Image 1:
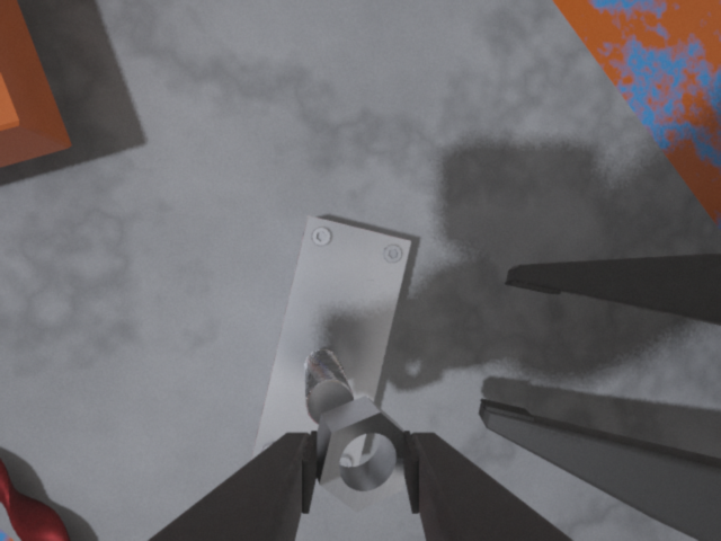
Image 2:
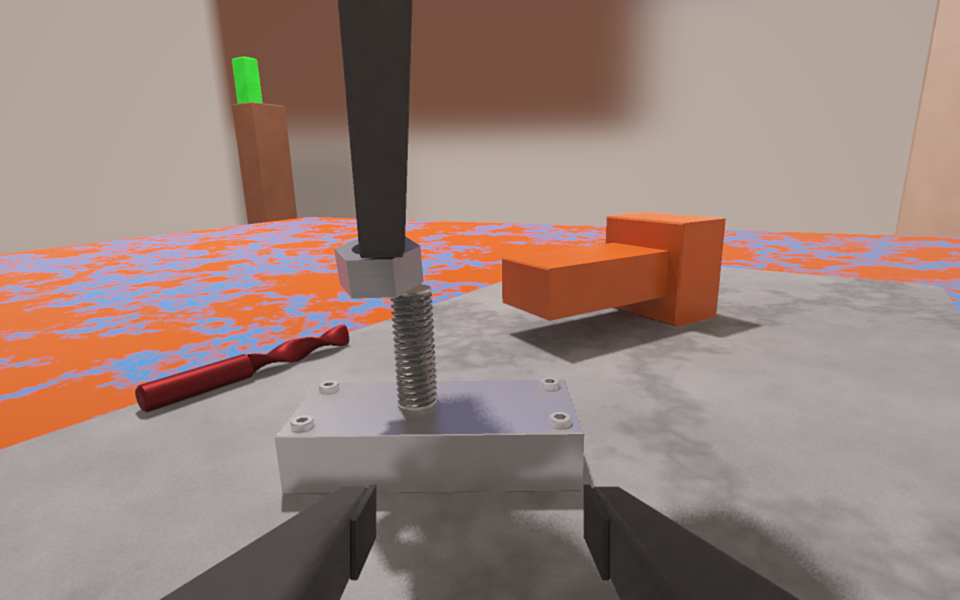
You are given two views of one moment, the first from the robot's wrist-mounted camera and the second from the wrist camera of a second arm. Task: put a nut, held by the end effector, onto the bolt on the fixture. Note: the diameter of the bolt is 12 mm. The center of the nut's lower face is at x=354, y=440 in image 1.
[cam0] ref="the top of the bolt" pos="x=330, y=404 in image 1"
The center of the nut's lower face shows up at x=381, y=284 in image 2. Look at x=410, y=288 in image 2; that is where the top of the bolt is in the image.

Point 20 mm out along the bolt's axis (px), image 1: x=338, y=439
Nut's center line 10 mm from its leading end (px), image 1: x=368, y=461
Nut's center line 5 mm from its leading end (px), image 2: x=379, y=266
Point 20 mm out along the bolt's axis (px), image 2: x=406, y=215
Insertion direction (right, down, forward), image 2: [0.02, 0.97, 0.25]
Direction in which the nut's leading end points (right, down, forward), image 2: [0.03, 0.91, 0.41]
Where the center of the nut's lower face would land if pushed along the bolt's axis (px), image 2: x=382, y=294
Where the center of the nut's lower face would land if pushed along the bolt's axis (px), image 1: x=352, y=435
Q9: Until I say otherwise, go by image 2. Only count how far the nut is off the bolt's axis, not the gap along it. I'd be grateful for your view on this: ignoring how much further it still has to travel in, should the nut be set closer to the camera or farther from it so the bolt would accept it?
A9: farther
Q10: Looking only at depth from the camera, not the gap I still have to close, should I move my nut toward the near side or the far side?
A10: Toward the far side.
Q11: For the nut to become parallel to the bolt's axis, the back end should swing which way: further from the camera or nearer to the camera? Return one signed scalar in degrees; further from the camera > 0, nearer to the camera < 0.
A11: 10
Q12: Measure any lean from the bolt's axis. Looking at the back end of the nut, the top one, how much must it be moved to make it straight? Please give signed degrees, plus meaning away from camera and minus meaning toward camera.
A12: +10°
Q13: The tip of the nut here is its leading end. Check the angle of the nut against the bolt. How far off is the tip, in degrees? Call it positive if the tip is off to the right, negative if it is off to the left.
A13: +2°
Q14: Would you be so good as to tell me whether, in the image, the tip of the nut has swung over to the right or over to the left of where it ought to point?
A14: It has swung 2° over to the right.
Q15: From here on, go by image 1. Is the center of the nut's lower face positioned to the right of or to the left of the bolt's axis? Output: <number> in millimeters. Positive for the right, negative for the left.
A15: 3.3
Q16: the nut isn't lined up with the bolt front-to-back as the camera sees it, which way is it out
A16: back, away from the camera
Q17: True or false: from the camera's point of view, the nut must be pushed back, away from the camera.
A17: False
